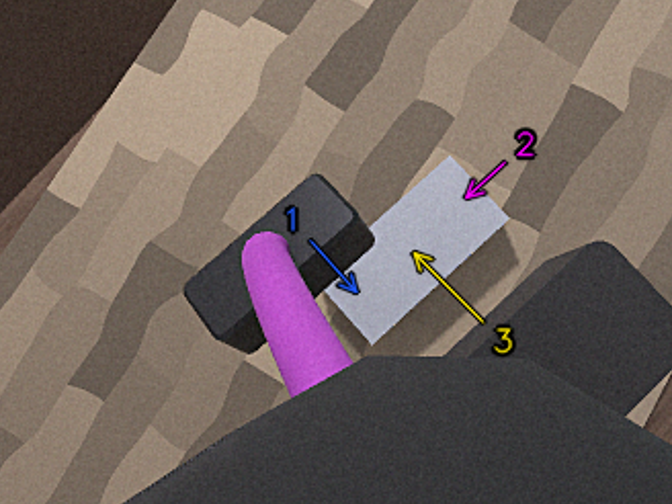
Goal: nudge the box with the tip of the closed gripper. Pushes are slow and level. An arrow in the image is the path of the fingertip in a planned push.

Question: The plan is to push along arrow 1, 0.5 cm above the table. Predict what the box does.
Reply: It slides, and turns counterclockwise by about 20° (seen from above).
